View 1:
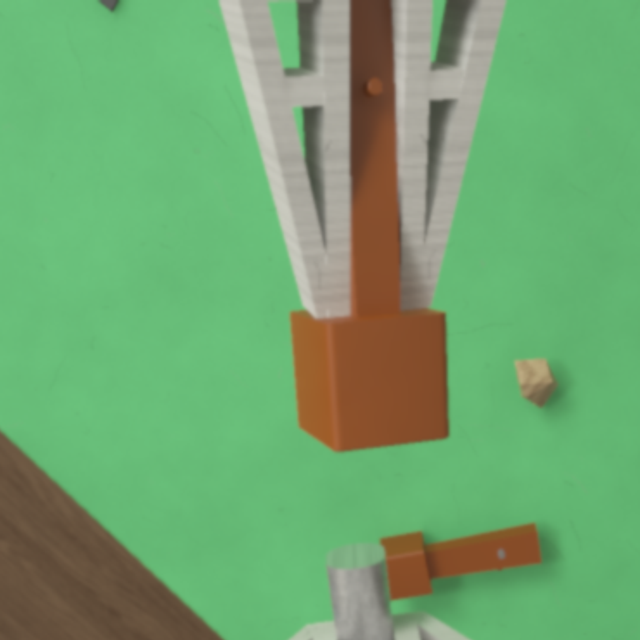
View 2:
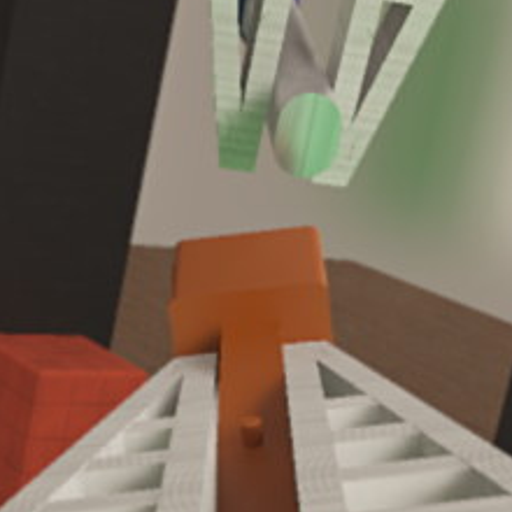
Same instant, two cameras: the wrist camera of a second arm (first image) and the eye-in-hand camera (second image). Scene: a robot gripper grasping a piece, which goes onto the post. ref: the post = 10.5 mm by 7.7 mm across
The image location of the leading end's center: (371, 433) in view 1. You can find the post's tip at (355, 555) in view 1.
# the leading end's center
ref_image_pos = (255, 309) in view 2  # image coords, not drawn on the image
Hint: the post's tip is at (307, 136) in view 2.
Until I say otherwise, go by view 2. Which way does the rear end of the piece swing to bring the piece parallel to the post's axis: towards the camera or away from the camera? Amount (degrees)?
2° away

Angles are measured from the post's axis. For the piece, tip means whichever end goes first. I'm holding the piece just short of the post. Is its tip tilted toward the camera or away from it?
Away from the camera.

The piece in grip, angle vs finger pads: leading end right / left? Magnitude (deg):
1° right

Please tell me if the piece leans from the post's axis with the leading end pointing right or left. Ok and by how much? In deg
3° right

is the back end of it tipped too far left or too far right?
left

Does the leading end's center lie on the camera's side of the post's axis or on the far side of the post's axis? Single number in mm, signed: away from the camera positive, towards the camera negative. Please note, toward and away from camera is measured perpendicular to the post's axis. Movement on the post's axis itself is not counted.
+14.8

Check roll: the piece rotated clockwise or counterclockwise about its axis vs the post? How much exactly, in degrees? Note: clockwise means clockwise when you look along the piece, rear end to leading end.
17° counterclockwise

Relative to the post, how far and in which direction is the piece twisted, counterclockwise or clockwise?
It's twisted 17° counterclockwise.

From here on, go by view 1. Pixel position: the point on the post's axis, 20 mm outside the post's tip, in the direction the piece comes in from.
(335, 401)

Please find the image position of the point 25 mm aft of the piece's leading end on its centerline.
(361, 245)

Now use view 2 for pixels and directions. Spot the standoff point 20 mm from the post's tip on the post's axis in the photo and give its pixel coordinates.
(327, 196)

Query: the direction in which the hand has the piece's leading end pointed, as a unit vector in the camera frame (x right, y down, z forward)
[-0.01, -0.45, 0.89]

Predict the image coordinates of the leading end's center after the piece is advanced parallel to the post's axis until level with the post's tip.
(248, 267)

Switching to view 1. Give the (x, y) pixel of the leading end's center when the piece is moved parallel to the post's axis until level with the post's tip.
(381, 515)
